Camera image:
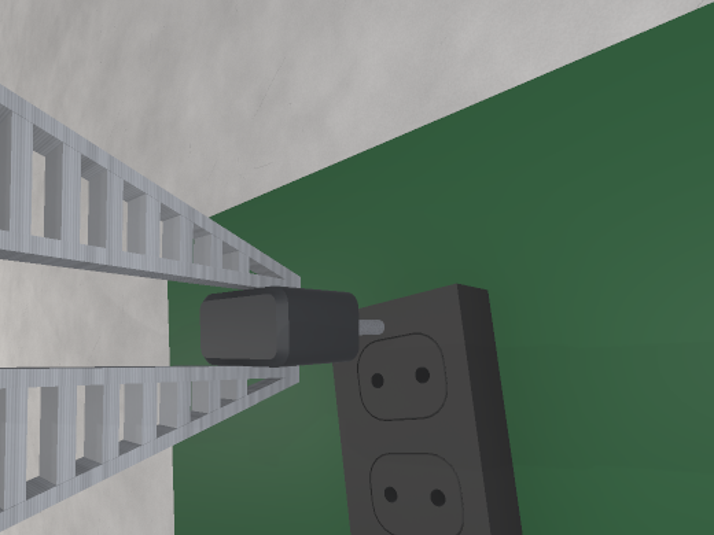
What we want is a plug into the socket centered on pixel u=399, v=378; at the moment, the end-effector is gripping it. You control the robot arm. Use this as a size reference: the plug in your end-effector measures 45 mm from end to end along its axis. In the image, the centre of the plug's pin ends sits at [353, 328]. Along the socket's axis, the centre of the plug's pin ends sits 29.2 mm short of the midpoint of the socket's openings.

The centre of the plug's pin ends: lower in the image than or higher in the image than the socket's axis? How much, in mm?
higher, 16.5 mm
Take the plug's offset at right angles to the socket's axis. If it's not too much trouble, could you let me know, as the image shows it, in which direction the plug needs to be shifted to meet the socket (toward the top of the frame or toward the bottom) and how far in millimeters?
Toward the bottom of the frame, 16.5 mm
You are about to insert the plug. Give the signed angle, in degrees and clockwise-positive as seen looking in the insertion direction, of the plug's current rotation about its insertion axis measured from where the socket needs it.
+8.4°
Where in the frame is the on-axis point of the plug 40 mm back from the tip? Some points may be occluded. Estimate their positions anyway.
[251, 328]
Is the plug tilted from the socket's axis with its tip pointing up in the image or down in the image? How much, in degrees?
up, 2.0 deg
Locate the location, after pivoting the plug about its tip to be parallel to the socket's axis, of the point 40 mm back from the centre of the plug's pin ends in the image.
[250, 322]
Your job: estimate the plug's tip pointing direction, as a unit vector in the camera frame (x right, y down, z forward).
[0.67, -0.03, 0.74]
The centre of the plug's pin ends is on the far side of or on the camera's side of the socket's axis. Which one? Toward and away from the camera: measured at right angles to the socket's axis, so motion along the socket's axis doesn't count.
camera's side
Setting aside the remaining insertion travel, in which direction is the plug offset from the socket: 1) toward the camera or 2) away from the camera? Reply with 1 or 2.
1
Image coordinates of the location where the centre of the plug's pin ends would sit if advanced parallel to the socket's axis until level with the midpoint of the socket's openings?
[406, 331]
